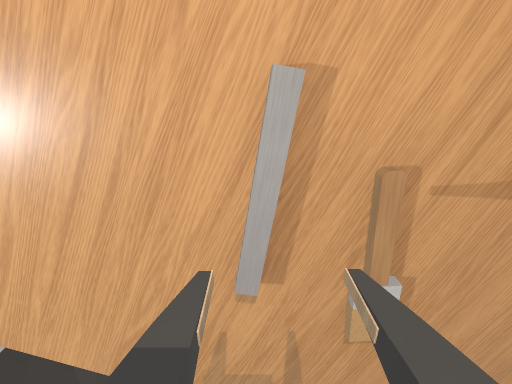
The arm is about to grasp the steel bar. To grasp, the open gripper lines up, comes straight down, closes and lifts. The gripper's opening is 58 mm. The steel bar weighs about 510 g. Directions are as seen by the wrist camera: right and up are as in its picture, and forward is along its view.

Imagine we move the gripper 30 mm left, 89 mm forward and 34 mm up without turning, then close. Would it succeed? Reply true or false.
false

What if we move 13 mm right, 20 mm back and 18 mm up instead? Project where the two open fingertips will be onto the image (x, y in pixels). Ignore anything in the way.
(240, 245) and (399, 243)

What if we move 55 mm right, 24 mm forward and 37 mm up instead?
(322, 193) and (428, 191)

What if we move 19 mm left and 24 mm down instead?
(171, 330) and (301, 328)

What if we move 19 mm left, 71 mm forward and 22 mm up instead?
(204, 213) and (283, 212)

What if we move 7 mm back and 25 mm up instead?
(211, 221) and (349, 219)

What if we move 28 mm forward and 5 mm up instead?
(222, 250) and (326, 248)

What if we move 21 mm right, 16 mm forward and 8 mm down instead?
(261, 281) and (374, 279)

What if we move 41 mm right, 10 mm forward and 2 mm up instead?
(301, 265) and (420, 263)
